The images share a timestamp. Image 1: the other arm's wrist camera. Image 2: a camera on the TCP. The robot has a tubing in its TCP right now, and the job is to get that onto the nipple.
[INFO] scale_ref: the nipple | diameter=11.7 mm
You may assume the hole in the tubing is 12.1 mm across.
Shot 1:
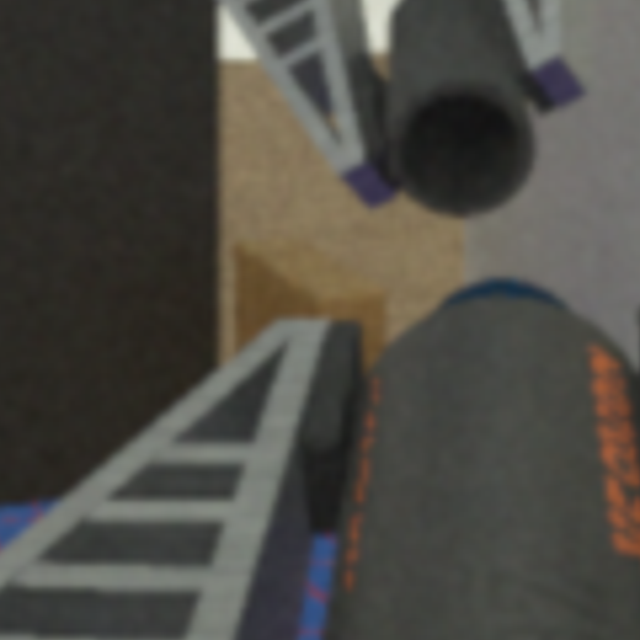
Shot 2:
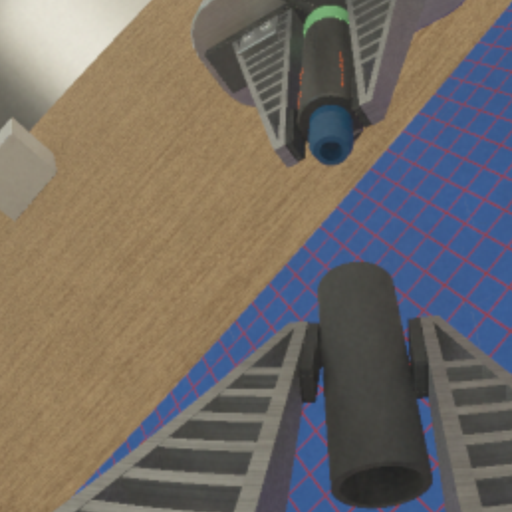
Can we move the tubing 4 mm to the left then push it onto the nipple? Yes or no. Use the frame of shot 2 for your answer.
No. Tilt the tubing's tail end 2.5 degrees to the left and 2.5 degrees away from the viewer, pivoting on its leading end. Then make that move, and slide it straight on.
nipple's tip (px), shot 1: (501, 335)
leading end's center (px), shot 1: (461, 150)
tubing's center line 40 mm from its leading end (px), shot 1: (446, 41)
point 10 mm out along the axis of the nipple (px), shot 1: (500, 280)
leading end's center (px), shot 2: (355, 289)
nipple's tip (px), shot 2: (331, 151)
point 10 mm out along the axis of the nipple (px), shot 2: (331, 174)
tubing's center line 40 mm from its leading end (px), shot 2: (379, 468)
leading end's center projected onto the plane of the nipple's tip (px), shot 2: (348, 150)
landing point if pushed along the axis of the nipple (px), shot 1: (451, 364)
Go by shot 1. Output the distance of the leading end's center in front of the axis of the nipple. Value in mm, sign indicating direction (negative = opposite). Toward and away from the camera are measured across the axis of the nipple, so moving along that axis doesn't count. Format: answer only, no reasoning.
-2
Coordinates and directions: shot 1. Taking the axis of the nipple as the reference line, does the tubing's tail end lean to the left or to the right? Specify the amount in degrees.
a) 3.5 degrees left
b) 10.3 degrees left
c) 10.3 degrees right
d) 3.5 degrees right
a
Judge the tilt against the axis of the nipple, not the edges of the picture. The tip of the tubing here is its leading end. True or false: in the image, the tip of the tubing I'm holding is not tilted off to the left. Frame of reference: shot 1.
True
